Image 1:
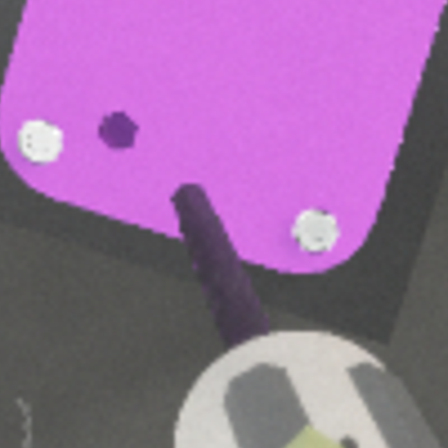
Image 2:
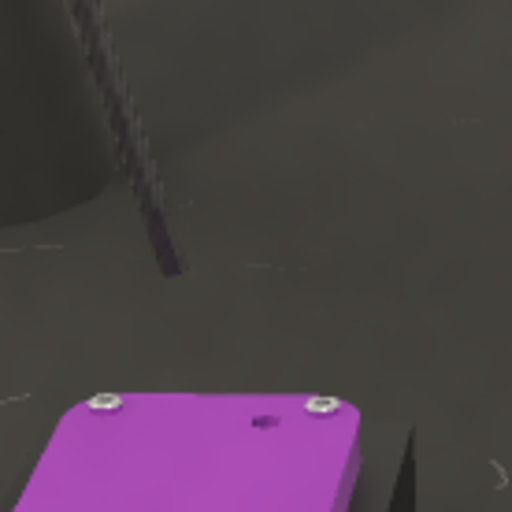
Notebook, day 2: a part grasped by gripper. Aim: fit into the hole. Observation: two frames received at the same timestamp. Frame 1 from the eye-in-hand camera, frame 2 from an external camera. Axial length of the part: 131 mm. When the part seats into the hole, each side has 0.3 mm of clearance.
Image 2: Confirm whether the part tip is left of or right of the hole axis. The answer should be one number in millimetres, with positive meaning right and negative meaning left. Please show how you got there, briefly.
Tip at (175, 272), hole at (266, 421)
Gap along the axis ≈ 21.7 mm
Pushed straight in, it lands at (183, 418)
Its miss has a component of 82.4 px left
Scale that way ≈ 7.26 px/mm
Offset = 82.4 / 7.26 = 11.3 mm
So: -11.3
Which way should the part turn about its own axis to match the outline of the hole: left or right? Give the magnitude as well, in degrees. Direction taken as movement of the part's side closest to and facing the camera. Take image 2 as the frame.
Unclear from this view: somewhere between 19° right and 48° right. A closer look or another angle would help.
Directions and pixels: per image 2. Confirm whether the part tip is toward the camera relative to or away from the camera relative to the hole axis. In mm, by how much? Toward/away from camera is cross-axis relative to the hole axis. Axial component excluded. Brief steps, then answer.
Image 2: tip at (175, 272), hole at (266, 421)
Image 1: tip at (189, 200), hole at (117, 131)
Let g be the gap along the axis, d the offset away from image 2's camera, and s the offset to the right in image 2
s ≈ -11.3 mm
In image 2 it looks 21.0 mm out along the axis: 0.91 g + 0.41 d + 0.01 s = 21.0
In image 1 it looks 9.1 mm across the axis (down is positive): 0.81 d - 0.59 s = 9.1
Solving: g = 21.8 mm, d = 3.0 mm
So: 3.0 mm away
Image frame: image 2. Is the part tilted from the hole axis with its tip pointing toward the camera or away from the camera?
toward
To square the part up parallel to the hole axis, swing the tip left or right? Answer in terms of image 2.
left
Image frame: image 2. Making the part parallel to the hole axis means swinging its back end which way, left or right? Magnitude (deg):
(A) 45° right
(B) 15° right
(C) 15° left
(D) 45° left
B
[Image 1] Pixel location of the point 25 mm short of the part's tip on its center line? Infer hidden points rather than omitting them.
(220, 272)
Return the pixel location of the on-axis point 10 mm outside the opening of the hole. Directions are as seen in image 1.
(99, 141)
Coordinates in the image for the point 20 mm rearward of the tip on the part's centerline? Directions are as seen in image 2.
(130, 138)
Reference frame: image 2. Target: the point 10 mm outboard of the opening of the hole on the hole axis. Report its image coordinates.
(263, 354)
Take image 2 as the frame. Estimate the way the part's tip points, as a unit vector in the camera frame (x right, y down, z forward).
[0.28, 0.94, 0.19]
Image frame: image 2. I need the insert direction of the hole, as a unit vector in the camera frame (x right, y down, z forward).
[0.02, 0.97, 0.25]
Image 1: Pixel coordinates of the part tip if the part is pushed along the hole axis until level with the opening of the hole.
(220, 171)
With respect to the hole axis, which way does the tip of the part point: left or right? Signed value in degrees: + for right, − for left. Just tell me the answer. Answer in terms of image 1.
-14
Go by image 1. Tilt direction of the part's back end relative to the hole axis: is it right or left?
right
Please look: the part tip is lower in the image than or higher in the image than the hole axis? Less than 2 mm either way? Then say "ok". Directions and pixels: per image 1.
lower
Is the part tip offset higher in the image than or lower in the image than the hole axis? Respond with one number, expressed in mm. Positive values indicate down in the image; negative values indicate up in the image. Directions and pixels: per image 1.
4.3
